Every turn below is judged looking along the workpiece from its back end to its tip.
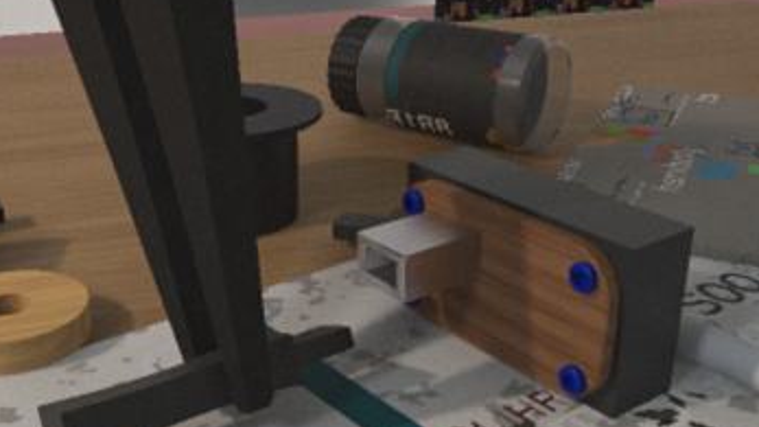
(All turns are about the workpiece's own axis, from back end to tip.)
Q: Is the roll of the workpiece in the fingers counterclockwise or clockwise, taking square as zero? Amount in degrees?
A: 0.0°
